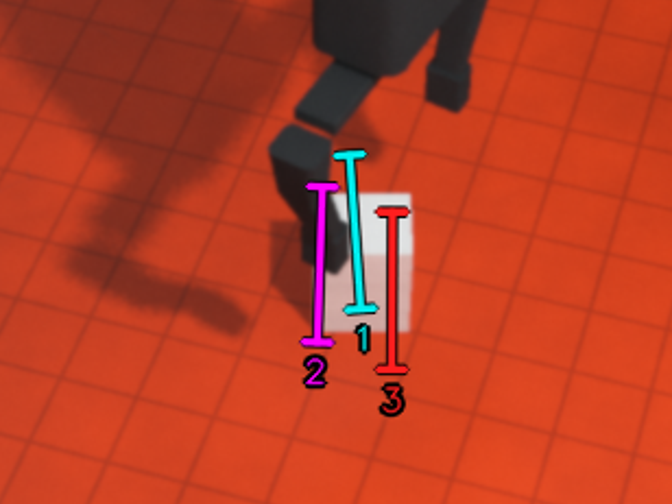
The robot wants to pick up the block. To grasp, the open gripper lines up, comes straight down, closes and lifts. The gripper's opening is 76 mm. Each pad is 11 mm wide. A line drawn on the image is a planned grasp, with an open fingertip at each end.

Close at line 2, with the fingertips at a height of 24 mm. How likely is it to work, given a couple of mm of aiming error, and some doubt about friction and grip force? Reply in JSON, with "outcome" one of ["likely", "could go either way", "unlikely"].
{"outcome": "likely"}
